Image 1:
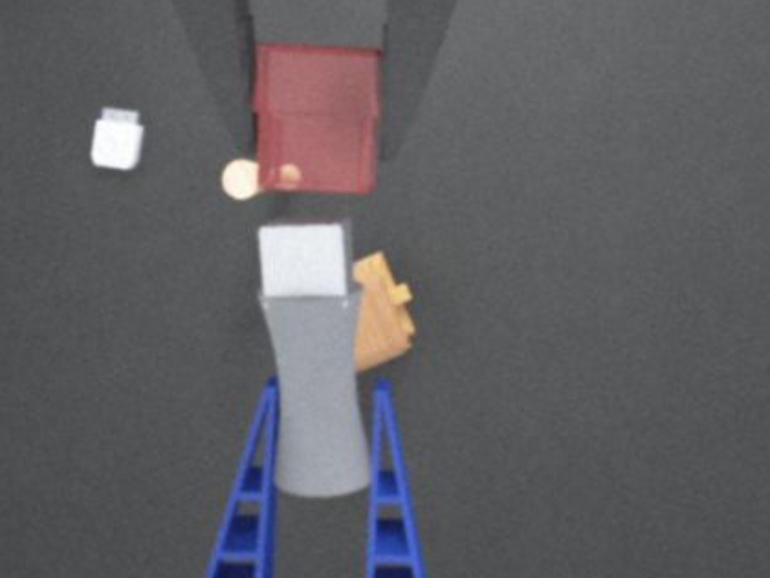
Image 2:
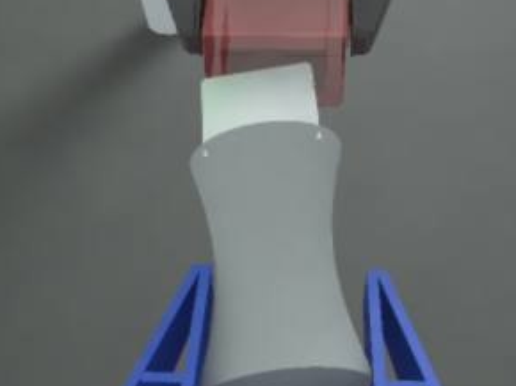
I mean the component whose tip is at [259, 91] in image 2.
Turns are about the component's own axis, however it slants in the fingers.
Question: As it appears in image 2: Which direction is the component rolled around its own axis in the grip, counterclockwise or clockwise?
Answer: counterclockwise
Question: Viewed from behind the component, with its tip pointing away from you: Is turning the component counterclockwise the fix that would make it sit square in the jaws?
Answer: no
